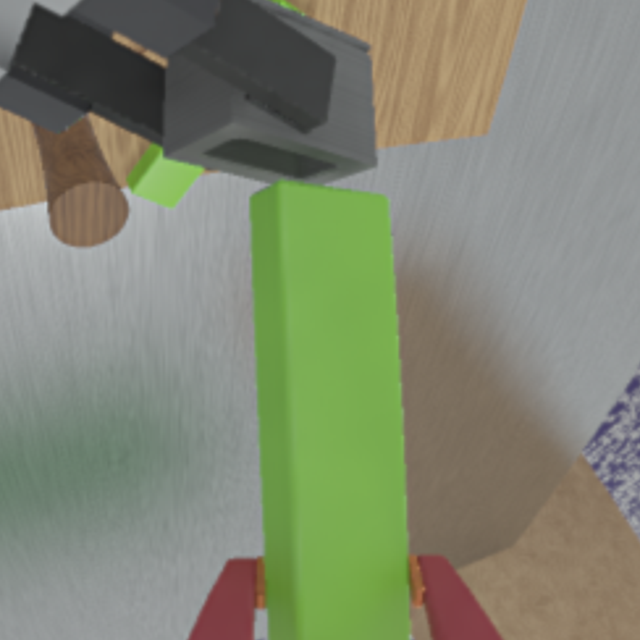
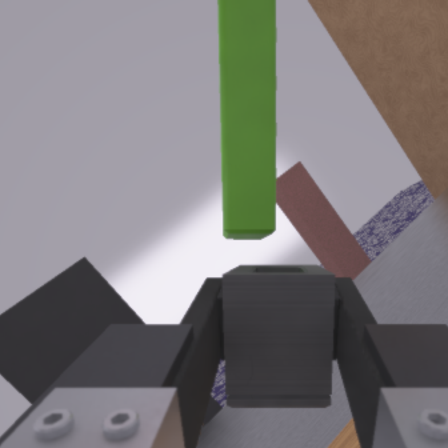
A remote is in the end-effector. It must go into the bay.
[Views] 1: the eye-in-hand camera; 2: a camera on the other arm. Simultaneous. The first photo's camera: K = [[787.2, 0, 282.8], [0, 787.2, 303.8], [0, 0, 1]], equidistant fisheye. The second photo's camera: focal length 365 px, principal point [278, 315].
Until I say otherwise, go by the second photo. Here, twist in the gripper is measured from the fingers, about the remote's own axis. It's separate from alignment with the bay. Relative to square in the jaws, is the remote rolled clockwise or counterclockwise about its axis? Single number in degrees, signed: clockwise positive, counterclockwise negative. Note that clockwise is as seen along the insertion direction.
32

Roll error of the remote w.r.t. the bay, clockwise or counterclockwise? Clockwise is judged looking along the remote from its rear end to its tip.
counterclockwise

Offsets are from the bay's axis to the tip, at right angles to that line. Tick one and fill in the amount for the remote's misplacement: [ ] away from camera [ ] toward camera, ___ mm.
Away from camera, 6.5 mm

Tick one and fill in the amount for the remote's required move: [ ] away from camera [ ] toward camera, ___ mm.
Toward camera, 6.5 mm

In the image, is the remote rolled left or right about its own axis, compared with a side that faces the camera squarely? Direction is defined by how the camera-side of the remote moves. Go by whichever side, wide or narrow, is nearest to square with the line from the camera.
right

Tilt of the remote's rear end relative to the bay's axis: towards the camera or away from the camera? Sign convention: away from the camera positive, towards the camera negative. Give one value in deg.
2

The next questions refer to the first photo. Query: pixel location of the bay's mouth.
[272, 161]

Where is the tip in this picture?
[319, 193]

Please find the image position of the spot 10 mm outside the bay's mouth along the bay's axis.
[272, 201]

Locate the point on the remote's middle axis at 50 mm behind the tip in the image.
[331, 409]

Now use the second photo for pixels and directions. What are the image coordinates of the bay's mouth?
[278, 268]

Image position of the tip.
[246, 237]

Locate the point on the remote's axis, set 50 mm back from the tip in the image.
[244, 64]

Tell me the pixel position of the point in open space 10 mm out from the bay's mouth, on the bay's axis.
[278, 234]

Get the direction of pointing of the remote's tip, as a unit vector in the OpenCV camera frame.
[0.00, 0.99, 0.15]

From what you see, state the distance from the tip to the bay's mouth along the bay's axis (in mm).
9.4 mm

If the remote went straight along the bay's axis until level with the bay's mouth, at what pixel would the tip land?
[247, 267]

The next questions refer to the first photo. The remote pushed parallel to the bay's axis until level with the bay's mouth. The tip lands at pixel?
[318, 156]
